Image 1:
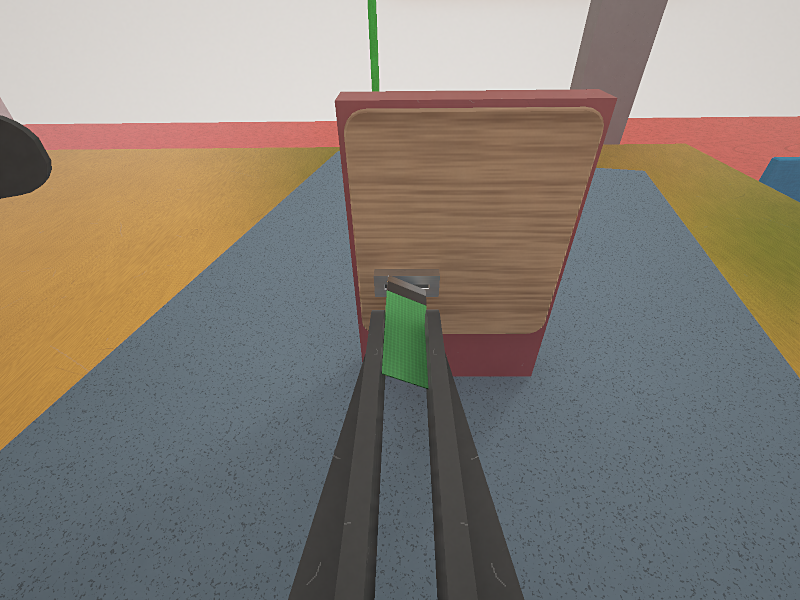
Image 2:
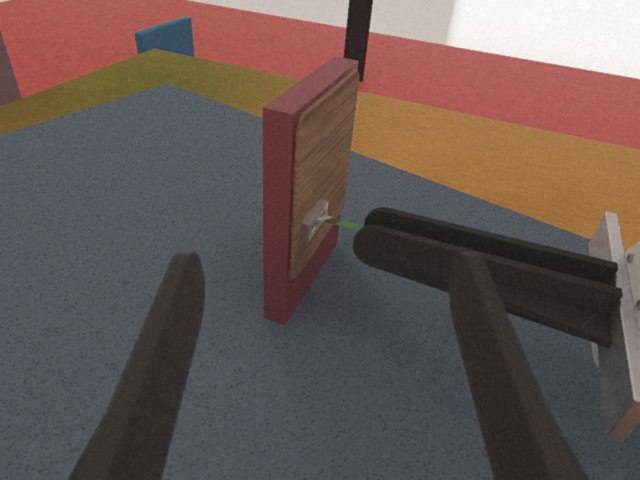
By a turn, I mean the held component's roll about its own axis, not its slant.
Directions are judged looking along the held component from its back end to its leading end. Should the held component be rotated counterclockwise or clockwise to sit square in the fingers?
Counterclockwise
